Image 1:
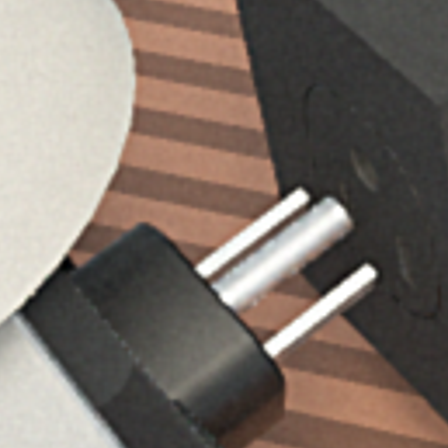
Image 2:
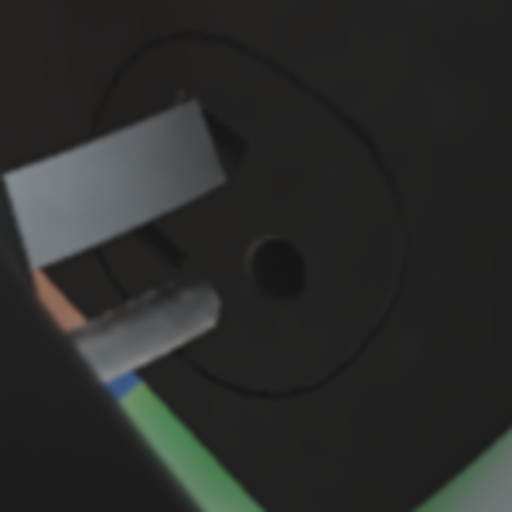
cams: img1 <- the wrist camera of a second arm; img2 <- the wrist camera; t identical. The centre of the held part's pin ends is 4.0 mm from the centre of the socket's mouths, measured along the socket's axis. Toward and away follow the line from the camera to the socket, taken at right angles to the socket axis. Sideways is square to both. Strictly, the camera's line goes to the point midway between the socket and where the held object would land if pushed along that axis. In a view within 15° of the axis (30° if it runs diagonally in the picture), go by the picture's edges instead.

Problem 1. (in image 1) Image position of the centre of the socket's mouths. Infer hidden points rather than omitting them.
x=371, y=204
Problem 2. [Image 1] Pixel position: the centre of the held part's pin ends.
x=340, y=225
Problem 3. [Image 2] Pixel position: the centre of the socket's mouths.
x=223, y=225
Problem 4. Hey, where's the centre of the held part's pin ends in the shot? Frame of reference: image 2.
x=181, y=227
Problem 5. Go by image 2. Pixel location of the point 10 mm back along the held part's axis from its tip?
x=71, y=278
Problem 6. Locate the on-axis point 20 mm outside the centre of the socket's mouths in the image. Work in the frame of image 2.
x=33, y=360
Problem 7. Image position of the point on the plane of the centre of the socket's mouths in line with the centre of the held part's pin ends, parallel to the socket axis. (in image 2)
x=213, y=202
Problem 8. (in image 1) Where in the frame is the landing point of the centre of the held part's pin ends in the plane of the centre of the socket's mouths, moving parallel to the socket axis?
x=368, y=210
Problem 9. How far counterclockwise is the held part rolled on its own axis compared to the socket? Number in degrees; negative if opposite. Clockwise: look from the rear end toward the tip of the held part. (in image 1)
-30
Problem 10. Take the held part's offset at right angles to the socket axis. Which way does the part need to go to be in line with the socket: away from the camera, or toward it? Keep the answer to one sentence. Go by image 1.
It needs to go toward the camera.
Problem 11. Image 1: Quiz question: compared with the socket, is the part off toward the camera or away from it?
Away from it
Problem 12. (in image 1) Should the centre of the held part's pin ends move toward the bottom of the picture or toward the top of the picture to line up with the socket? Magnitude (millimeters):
0.6 mm up
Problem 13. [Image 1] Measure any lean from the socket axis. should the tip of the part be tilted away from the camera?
yes
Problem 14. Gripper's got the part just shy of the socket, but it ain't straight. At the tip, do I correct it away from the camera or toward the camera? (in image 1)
Away
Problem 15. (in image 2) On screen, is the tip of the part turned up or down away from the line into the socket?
down
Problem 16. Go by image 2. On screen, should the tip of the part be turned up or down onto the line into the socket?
up
